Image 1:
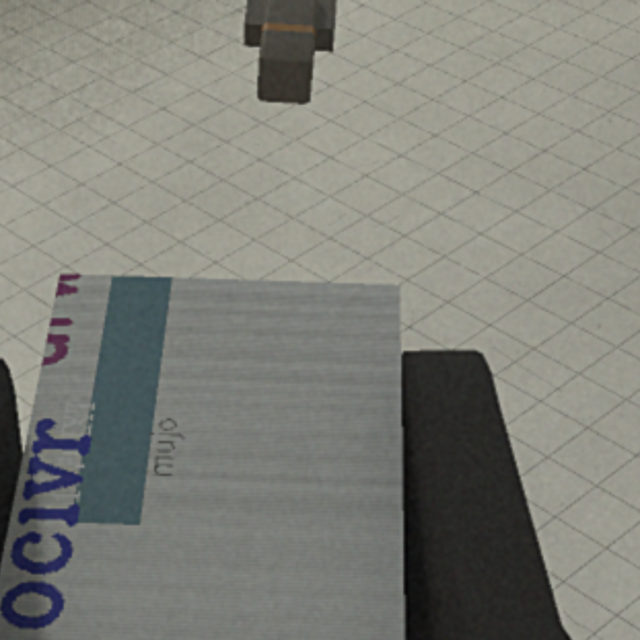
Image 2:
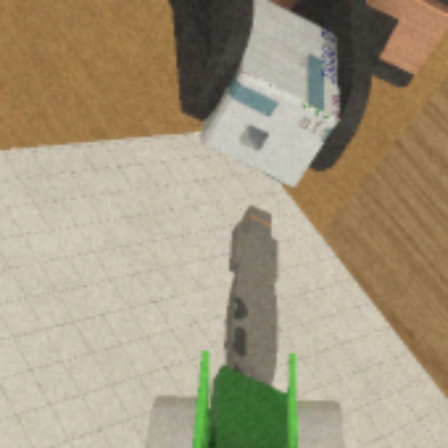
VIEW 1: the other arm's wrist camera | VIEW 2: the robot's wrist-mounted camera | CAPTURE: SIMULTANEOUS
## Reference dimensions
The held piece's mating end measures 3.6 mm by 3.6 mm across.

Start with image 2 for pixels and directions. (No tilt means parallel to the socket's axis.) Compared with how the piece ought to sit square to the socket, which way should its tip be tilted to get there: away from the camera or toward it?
Toward it
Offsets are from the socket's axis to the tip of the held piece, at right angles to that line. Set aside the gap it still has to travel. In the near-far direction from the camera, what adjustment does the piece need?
Move it farther from the camera.
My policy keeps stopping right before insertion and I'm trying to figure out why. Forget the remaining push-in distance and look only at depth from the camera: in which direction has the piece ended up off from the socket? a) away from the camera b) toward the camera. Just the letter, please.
b
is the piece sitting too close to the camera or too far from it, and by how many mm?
too close to the camera, 4 mm
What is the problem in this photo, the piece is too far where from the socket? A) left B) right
B
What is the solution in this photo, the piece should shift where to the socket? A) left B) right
A
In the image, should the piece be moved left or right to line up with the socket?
Left
